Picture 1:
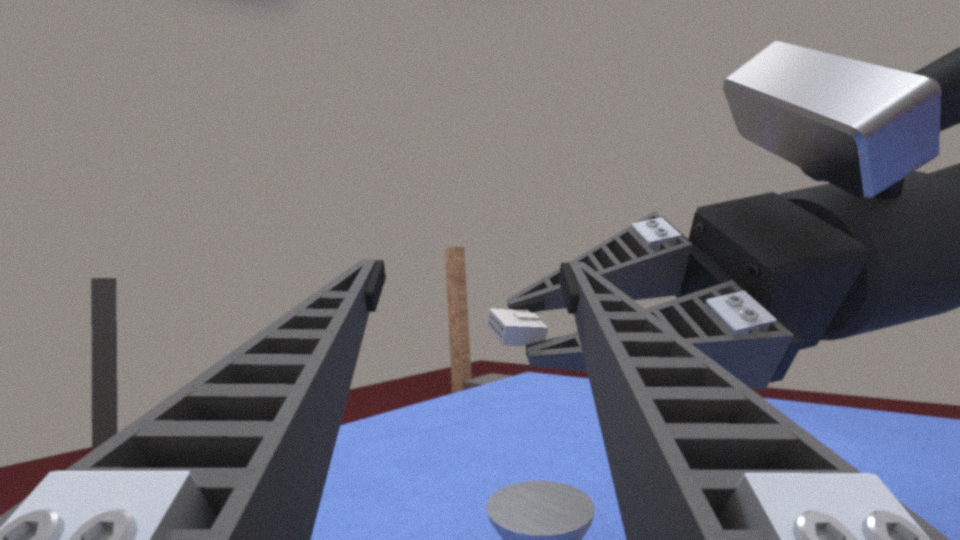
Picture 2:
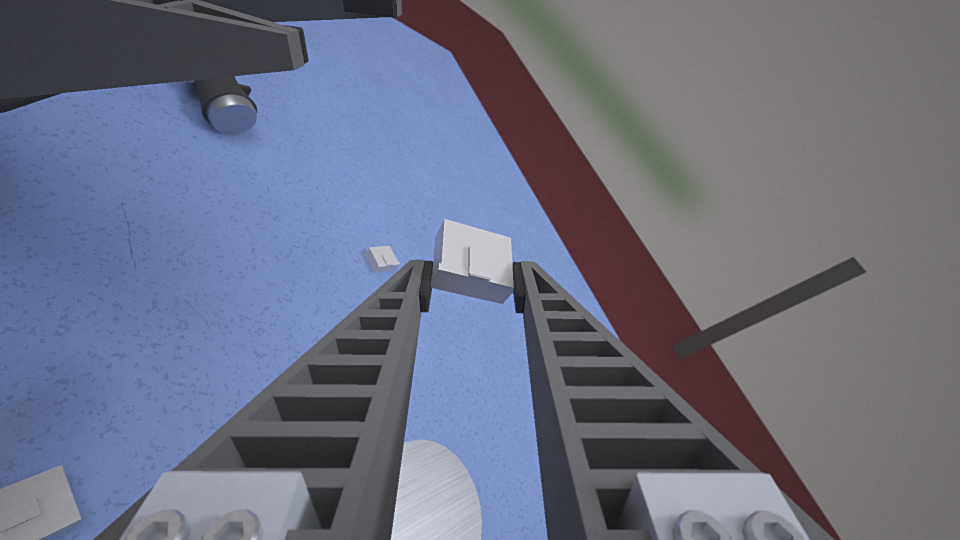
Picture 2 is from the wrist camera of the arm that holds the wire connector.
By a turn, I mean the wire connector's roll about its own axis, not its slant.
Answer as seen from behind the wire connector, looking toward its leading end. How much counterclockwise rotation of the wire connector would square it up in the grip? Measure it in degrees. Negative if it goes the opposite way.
+22
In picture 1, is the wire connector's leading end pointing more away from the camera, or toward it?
toward
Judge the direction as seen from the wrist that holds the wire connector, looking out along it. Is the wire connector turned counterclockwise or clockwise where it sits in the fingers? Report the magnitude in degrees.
22° clockwise
